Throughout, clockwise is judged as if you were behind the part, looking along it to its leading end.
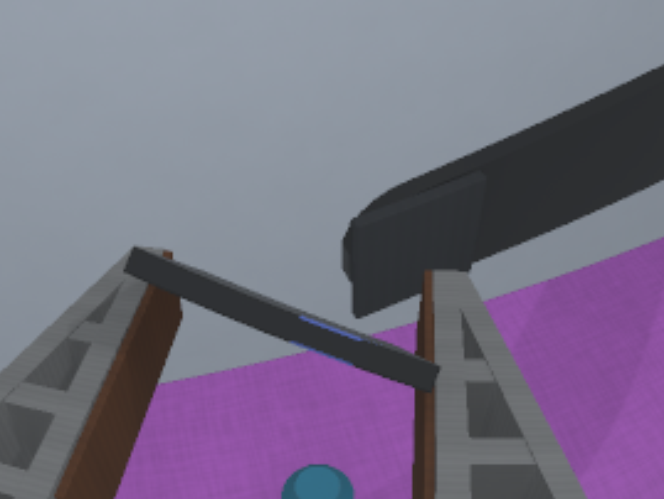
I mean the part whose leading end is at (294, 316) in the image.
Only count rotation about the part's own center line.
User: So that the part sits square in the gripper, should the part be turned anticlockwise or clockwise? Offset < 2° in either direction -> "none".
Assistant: anticlockwise
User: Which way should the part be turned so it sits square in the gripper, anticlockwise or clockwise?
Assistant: anticlockwise
